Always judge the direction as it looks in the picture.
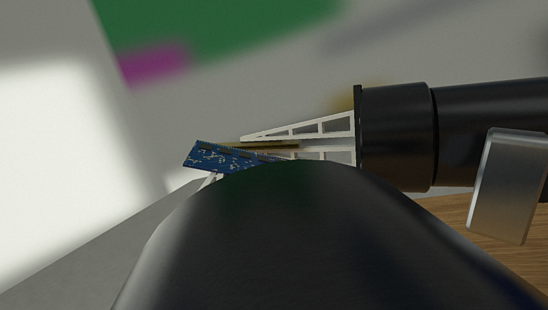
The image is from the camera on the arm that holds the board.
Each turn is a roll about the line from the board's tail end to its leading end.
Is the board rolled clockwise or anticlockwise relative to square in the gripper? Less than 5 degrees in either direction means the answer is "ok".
Clockwise
